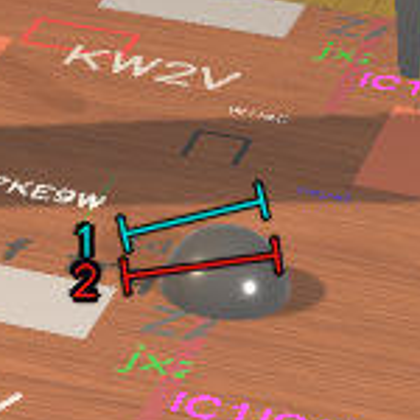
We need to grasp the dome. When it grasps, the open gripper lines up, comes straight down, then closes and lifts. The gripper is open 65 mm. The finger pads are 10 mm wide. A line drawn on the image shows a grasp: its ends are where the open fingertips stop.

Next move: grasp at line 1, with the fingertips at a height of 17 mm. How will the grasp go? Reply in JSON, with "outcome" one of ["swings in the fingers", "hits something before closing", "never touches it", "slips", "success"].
{"outcome": "never touches it"}
